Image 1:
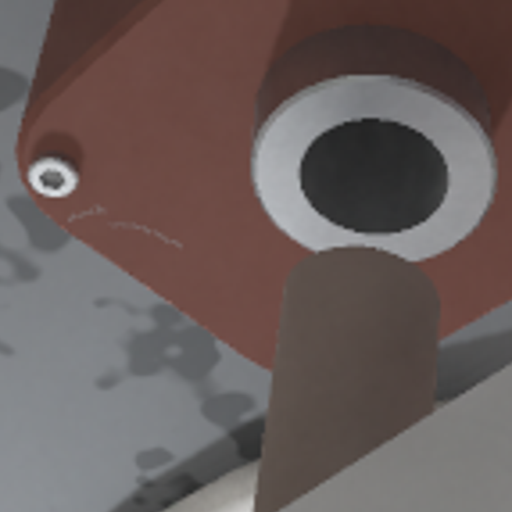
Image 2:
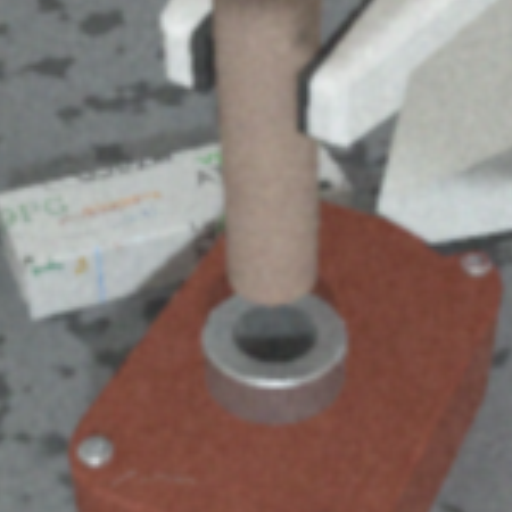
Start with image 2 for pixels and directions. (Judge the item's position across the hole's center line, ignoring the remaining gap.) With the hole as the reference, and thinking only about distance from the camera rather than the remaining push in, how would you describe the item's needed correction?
Further from the camera
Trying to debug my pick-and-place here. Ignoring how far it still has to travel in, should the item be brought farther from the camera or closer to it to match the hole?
Farther
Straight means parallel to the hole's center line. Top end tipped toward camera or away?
toward
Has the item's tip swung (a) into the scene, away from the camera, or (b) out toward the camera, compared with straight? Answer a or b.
a
